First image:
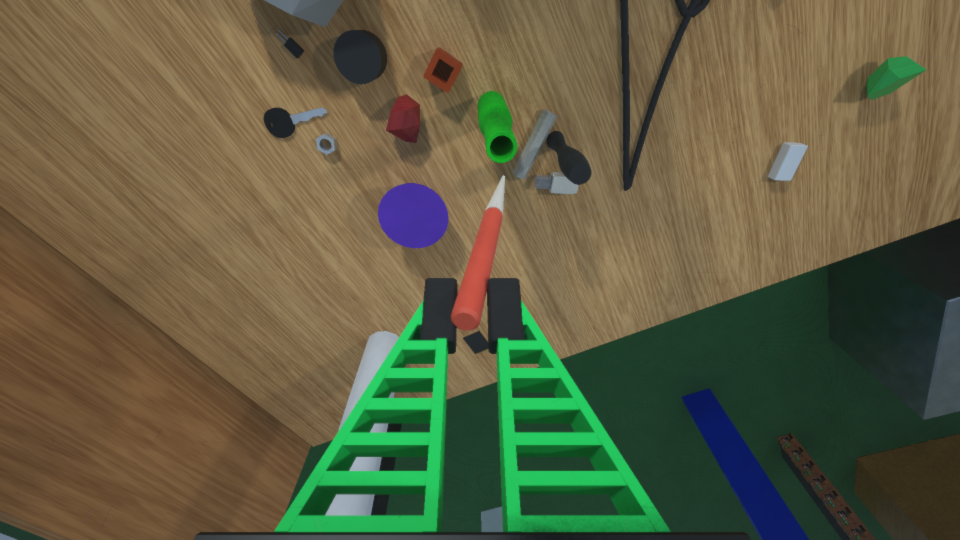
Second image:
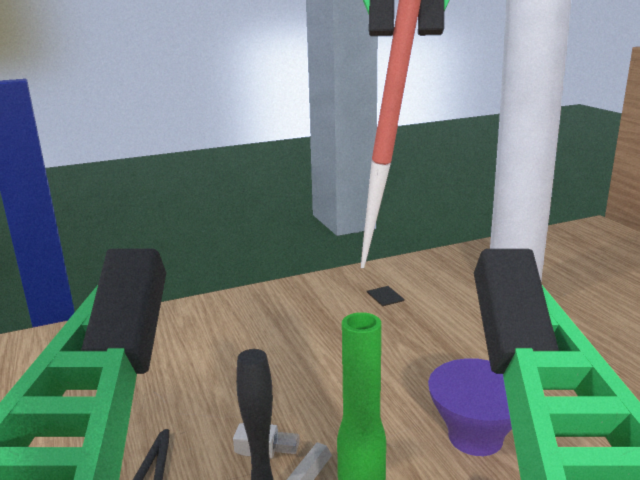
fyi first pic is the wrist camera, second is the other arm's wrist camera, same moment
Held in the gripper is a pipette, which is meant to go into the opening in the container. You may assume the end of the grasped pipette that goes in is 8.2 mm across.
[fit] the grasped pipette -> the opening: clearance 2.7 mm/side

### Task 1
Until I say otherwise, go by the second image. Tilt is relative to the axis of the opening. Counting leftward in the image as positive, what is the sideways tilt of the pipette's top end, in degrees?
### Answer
-9°

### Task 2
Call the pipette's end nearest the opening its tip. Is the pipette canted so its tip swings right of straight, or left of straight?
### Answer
Left

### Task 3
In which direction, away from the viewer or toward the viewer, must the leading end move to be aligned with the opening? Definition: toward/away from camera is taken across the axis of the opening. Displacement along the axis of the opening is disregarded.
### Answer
toward

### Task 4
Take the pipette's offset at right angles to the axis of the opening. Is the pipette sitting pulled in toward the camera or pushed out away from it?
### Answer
Pushed out away from the camera, 9.7 mm.
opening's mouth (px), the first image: [501, 147]
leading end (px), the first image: [503, 177]
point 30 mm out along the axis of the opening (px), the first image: [505, 163]
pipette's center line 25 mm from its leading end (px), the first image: [499, 193]
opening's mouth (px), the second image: [361, 321]
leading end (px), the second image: [362, 267]
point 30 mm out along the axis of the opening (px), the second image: [361, 262]
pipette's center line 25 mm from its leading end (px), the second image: [371, 217]
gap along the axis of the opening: 23.0 mm
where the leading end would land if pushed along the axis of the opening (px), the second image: [362, 311]
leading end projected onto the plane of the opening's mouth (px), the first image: [500, 164]
